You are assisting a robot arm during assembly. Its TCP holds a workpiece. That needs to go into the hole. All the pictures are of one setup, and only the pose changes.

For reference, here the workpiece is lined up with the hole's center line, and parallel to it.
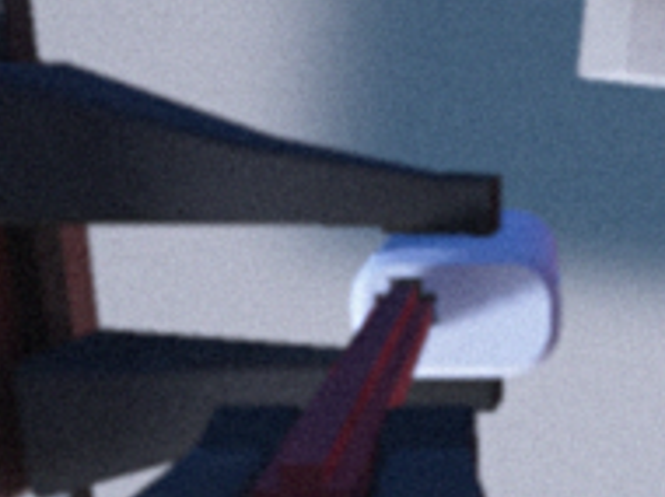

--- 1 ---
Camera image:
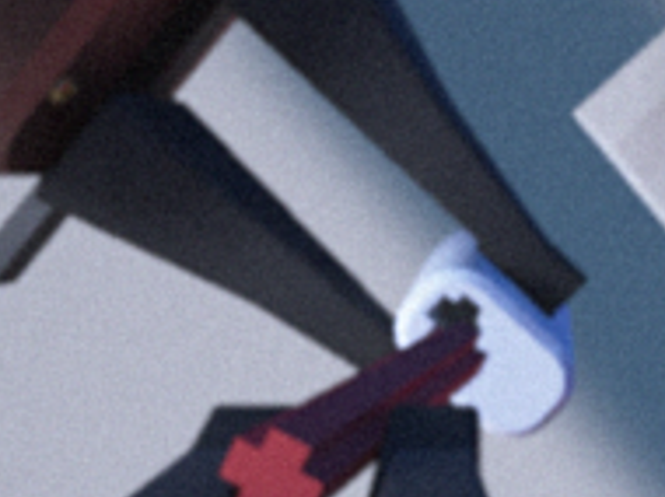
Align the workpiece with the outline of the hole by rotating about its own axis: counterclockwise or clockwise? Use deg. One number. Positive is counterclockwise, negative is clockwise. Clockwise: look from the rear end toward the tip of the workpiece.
-16.2
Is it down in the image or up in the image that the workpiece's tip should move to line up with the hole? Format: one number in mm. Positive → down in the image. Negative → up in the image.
0
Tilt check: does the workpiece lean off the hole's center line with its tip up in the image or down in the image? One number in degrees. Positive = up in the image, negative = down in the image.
-6.4
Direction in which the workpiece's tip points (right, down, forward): [0.13, -0.20, 0.97]
